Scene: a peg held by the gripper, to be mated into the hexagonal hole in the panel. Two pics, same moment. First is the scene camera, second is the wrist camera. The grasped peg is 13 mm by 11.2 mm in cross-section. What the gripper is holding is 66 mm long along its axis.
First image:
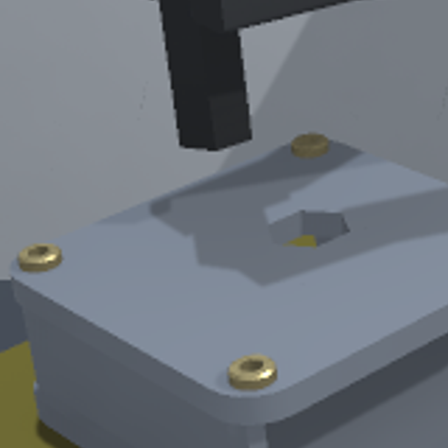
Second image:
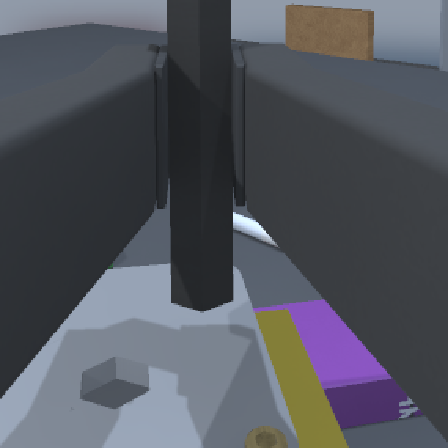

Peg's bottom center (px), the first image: (215, 135)
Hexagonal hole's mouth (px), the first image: (308, 228)
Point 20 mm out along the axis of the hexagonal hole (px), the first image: (295, 110)
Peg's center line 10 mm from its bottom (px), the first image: (207, 76)
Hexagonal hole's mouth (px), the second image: (115, 381)
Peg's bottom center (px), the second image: (202, 292)
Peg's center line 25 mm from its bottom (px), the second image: (200, 161)
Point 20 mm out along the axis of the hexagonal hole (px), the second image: (113, 273)
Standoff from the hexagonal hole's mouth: 13 mm
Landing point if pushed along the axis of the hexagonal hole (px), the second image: (202, 357)
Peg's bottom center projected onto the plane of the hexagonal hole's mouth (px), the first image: (225, 208)

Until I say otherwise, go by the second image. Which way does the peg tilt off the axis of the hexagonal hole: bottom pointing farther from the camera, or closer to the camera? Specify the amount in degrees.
0 degrees

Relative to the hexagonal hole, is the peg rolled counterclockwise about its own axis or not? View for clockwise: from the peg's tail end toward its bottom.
No

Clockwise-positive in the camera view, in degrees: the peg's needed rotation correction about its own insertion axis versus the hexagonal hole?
-7°

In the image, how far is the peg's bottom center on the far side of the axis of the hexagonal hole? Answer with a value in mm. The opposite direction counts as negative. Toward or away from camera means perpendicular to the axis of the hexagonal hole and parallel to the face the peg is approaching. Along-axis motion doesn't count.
5
